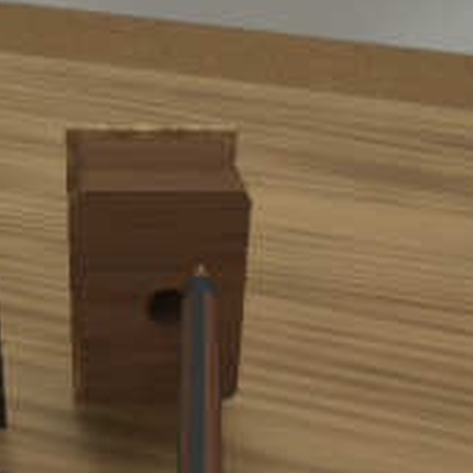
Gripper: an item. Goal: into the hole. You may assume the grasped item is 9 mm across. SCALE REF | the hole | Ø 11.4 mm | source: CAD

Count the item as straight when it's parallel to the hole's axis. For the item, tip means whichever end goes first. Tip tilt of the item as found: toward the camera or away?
As found, the tip is tilted 4° toward the camera.
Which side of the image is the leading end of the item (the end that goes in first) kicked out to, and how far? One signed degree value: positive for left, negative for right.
-8°
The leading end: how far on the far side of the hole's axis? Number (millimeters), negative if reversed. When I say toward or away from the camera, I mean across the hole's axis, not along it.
-10
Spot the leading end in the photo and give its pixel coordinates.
x=200, y=268
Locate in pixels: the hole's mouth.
x=168, y=308
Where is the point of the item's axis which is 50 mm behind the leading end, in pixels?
x=200, y=384
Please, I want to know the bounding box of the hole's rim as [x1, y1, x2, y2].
[146, 288, 189, 327]
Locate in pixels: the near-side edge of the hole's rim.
x=163, y=289
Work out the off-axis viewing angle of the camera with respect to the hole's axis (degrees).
27°
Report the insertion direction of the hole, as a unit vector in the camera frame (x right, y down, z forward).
[-0.12, -0.55, 0.83]
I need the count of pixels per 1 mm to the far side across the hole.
3.4
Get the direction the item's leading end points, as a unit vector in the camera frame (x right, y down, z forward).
[0.00, -0.63, 0.77]
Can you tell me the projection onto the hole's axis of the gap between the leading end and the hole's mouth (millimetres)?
1 mm
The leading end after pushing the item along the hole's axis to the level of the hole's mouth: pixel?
x=199, y=265
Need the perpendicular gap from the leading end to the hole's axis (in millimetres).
14 mm
